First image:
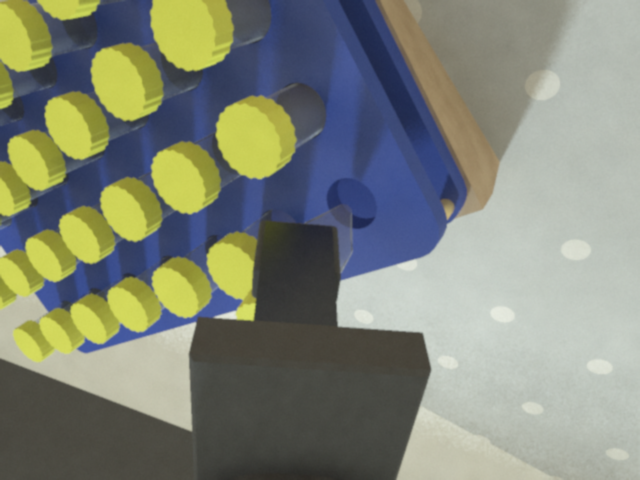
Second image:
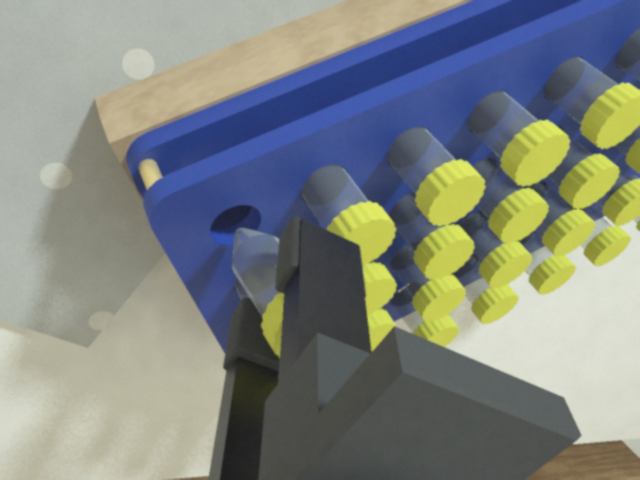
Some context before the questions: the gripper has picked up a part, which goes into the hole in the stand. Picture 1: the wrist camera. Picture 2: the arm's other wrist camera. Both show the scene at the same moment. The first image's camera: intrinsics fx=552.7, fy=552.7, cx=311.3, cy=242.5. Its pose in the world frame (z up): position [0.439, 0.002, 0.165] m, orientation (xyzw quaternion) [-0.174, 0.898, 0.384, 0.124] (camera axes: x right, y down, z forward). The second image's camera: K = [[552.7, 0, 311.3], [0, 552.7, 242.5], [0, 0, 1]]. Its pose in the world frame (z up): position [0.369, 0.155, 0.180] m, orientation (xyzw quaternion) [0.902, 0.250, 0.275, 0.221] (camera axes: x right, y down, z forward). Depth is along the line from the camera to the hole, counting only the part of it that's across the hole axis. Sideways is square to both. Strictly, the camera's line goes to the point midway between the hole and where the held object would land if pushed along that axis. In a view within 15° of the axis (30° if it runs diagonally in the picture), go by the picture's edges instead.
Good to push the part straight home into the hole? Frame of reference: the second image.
Not yet. Tilt the part's back end 5 degrees left and 13 degrees away from the camera, pivoting on its tip. Then guide it straight in.
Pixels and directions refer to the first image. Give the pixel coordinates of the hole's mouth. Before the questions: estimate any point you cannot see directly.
(351, 204)
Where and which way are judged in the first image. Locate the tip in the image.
(345, 209)
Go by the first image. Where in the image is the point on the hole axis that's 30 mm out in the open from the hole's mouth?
(296, 255)
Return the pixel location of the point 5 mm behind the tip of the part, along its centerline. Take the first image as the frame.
(338, 220)
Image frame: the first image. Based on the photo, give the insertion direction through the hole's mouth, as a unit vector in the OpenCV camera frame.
[0.48, -0.46, 0.74]
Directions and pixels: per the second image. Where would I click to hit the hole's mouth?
(236, 225)
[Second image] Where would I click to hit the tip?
(240, 233)
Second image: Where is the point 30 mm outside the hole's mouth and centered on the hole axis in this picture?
(276, 304)
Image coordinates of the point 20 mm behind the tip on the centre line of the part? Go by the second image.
(268, 272)
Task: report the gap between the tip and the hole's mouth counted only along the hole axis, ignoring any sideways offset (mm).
3.4 mm
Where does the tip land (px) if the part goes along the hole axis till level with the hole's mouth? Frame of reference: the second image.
(236, 225)
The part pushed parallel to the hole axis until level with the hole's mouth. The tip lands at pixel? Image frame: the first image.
(350, 204)
